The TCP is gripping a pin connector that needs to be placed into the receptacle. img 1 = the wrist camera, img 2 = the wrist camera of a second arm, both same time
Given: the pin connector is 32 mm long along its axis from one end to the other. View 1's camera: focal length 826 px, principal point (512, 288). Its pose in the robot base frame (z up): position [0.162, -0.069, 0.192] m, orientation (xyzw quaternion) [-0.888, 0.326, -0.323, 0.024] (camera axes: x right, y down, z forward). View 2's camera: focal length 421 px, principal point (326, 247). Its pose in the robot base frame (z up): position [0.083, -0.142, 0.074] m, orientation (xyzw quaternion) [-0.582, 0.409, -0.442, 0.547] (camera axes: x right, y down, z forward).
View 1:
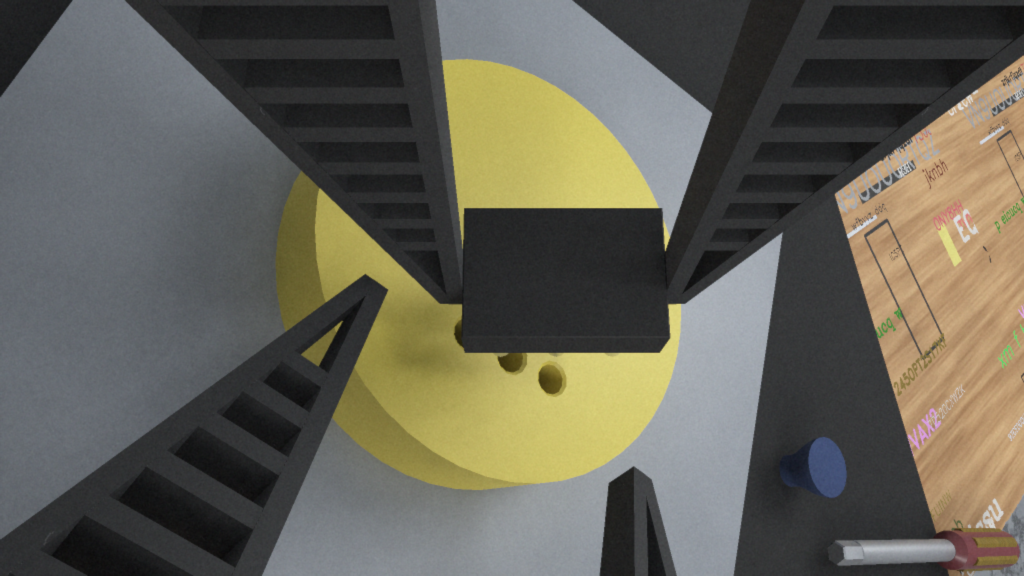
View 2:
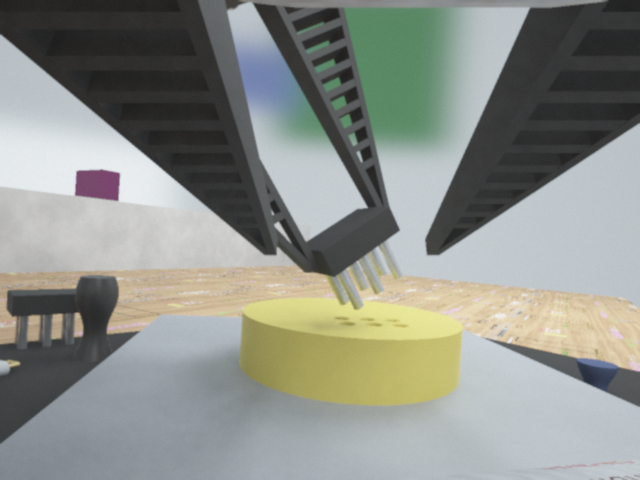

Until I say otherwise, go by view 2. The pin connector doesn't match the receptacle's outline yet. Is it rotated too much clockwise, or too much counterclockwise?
It's rotated too much counterclockwise.
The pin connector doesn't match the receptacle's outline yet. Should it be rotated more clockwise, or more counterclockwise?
It should be rotated more clockwise.
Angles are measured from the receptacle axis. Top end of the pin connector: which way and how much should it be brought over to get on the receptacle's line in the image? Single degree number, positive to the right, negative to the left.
28°
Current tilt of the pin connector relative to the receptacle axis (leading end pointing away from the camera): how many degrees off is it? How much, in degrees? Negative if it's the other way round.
21
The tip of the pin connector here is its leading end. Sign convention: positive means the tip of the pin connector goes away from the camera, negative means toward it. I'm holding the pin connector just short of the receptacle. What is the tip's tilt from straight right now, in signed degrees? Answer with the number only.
21
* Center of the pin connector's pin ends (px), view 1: (555, 319)
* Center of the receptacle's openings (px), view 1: (518, 333)
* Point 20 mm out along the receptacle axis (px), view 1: (572, 313)
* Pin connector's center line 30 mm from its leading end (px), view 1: (564, 273)
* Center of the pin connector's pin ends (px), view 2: (371, 289)
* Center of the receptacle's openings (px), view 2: (369, 321)
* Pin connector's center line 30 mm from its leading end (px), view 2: (342, 231)
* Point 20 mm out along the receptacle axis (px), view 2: (372, 277)
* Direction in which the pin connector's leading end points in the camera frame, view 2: [0.44, 0.86, 0.27]
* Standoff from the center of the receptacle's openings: 14.4 mm
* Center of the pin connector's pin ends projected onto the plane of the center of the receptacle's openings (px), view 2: (369, 321)
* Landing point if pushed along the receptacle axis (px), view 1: (518, 333)
